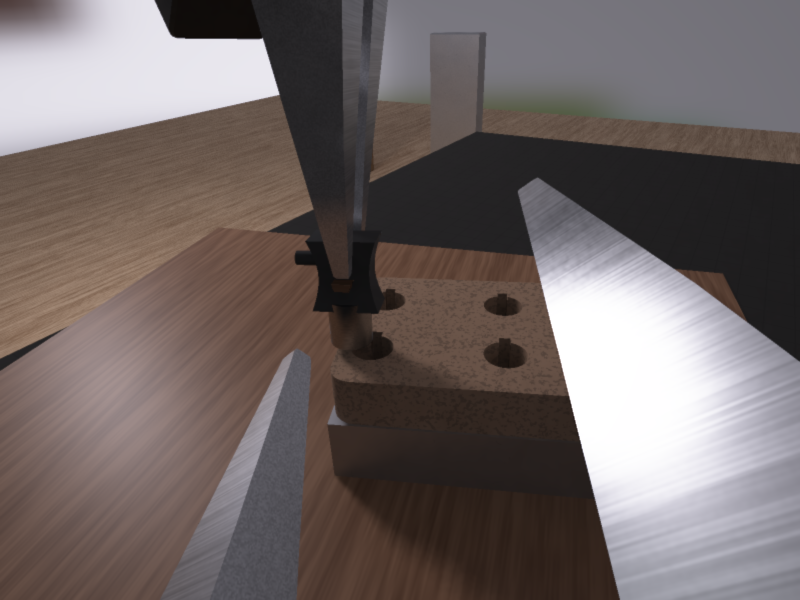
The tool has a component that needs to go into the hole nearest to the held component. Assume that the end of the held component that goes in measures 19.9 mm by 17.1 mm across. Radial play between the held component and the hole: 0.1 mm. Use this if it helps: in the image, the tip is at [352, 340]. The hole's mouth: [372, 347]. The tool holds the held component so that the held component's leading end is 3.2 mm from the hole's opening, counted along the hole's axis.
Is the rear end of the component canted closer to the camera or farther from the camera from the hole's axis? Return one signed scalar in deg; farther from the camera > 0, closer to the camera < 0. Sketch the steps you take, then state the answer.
If it were straight, the component would be seen about 56° from end-on
It's seen about 62° from end-on
Its rear end leans 62 - 56 = 6° farther from the camera, so its tip points closer to the camera
So: 6
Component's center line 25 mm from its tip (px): [347, 283]
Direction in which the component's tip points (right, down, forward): [0.03, 0.91, 0.41]
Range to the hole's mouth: 21.3 cm
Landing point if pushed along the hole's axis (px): [352, 346]
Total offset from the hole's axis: 8.2 mm
